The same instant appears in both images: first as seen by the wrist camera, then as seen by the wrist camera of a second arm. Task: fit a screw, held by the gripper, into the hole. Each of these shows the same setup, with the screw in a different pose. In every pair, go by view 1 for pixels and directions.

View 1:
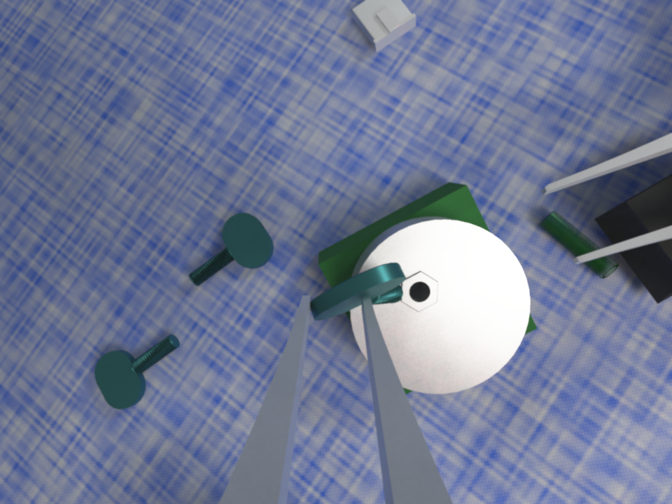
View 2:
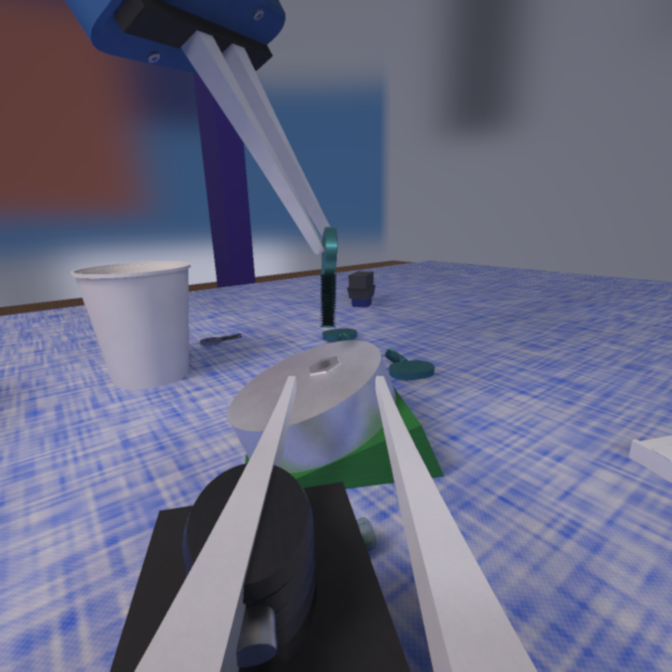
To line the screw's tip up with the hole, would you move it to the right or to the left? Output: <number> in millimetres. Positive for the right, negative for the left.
+12

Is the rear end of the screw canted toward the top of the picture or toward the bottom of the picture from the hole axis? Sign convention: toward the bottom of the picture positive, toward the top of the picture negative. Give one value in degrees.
-12

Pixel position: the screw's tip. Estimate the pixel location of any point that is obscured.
[393, 292]

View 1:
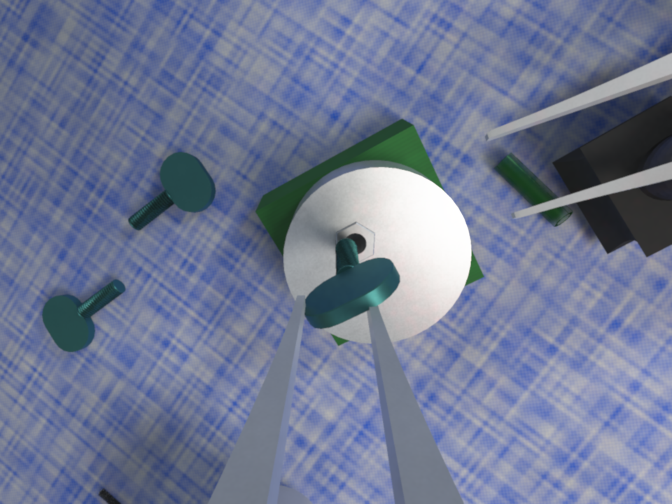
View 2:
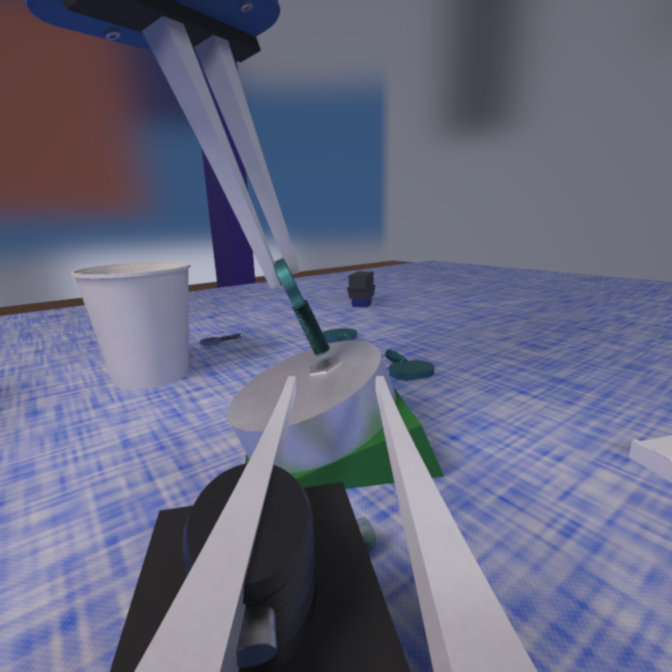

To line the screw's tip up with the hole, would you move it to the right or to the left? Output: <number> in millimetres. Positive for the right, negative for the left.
+4

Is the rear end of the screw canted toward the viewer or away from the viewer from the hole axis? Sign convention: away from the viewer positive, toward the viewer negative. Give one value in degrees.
+3

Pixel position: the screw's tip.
[346, 248]

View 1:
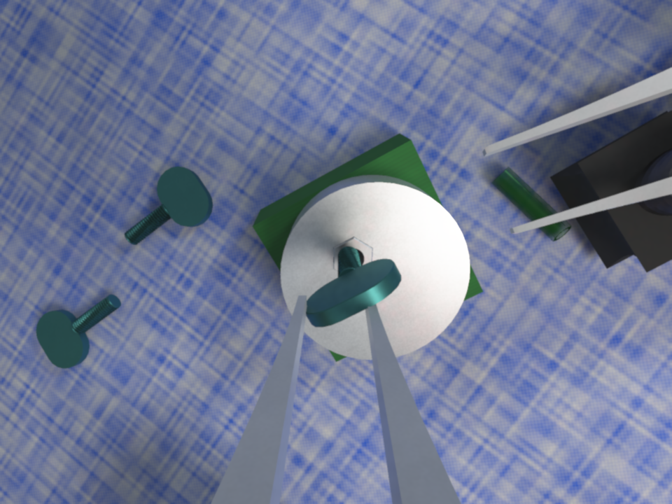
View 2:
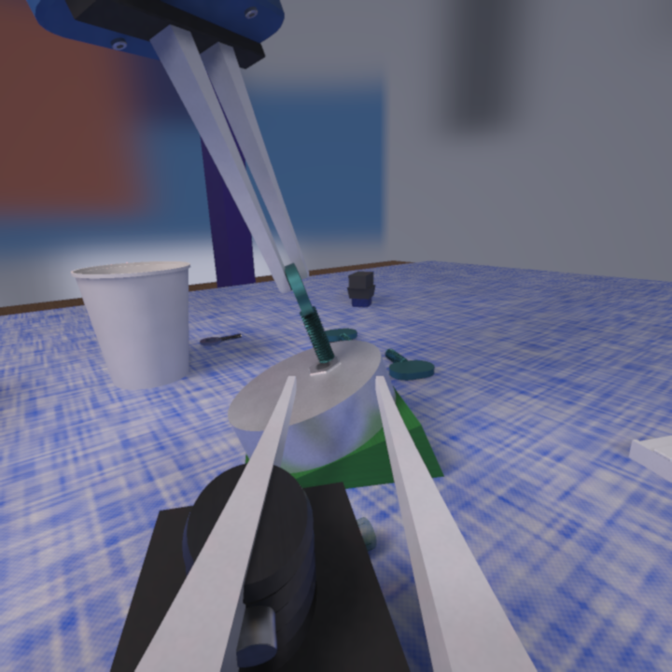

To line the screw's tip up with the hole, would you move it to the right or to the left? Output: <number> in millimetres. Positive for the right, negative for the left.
+2

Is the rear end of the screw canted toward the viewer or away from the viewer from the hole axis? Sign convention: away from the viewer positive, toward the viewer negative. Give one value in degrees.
-1

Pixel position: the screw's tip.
[348, 256]

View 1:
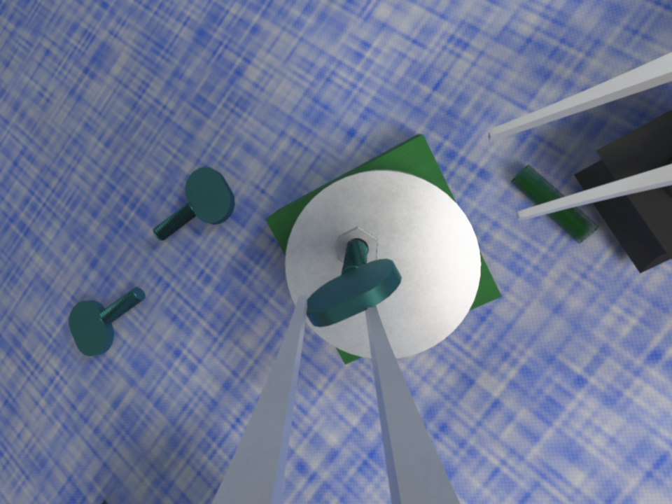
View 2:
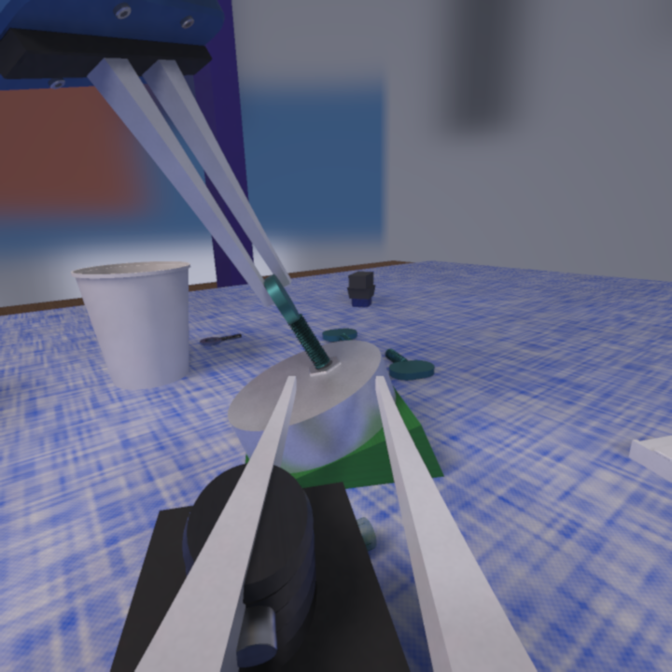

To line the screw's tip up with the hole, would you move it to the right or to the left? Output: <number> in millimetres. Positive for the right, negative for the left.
0

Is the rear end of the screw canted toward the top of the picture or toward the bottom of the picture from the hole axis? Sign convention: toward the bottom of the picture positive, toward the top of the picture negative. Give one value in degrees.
+9

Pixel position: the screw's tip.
[356, 250]
